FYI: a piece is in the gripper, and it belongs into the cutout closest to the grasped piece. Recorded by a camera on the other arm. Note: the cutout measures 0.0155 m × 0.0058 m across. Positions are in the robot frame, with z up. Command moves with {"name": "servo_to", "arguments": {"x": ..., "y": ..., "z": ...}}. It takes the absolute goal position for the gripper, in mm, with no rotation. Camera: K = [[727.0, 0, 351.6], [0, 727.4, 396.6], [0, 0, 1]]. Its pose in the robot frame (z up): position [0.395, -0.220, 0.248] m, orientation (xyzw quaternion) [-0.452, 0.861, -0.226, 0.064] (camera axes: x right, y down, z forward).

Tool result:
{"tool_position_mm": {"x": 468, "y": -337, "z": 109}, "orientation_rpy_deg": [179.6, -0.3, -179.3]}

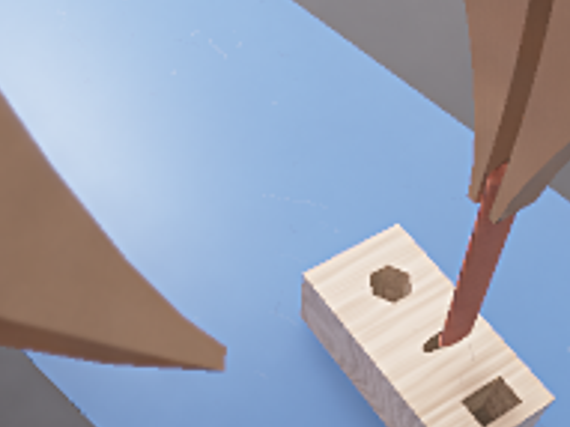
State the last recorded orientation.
[179.6, -0.3, -179.3]
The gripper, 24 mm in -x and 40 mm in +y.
{"name": "servo_to", "arguments": {"x": 444, "y": -297, "z": 109}}
